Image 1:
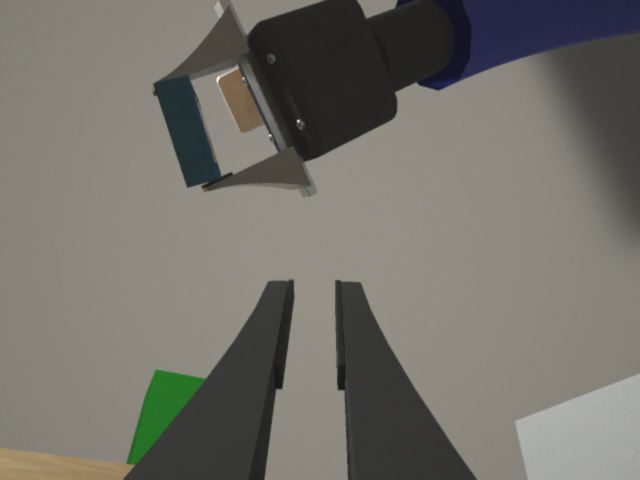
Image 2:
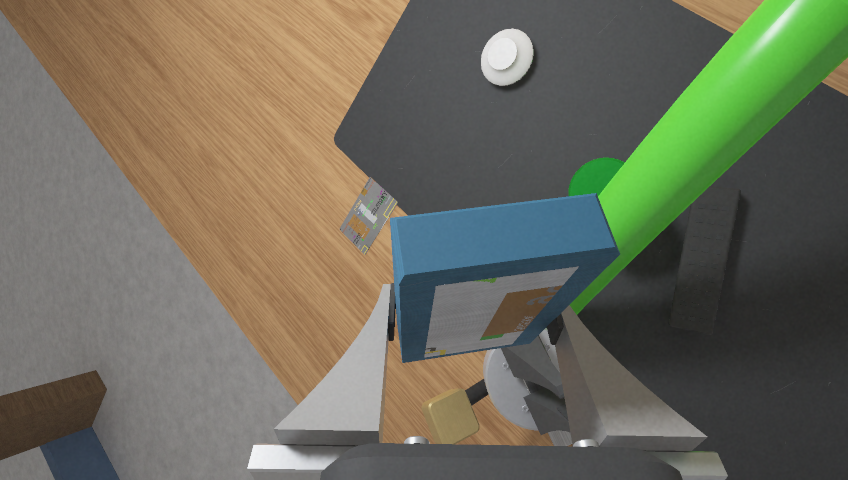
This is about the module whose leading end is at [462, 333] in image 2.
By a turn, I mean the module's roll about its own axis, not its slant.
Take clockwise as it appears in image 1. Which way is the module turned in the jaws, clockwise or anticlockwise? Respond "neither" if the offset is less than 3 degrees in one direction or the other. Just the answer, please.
clockwise
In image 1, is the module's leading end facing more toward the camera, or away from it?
toward
